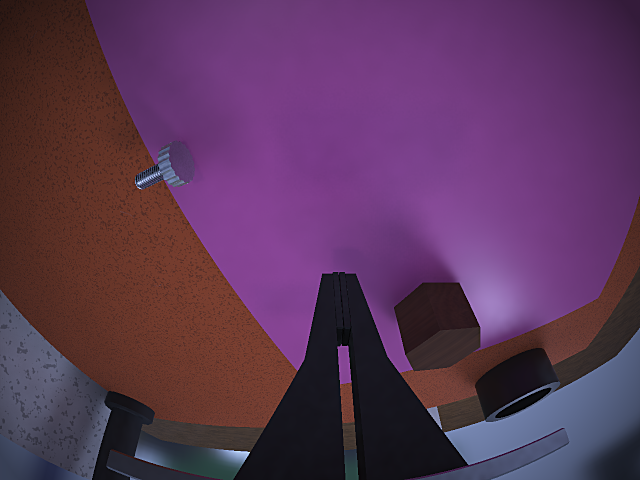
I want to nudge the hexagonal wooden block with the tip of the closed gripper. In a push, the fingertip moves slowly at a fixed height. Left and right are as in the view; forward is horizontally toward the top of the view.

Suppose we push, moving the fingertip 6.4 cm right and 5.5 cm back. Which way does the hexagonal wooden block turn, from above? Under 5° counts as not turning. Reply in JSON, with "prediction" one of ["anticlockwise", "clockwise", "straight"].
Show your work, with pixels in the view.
The push goes from [337, 281] to [440, 343].
In the view, it goes mostly right.
The center of mass is at [437, 327]. Projected to the push's height, it's at [443, 344].
The push's line passes through the center of mass.
Pushing right, through the center of mass, slides it with almost no turn.
Answer: {"prediction": "straight"}

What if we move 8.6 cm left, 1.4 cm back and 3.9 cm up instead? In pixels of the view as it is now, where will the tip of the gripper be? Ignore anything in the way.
[134, 364]

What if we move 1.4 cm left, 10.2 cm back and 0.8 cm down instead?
[310, 374]

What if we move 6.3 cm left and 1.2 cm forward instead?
[186, 258]
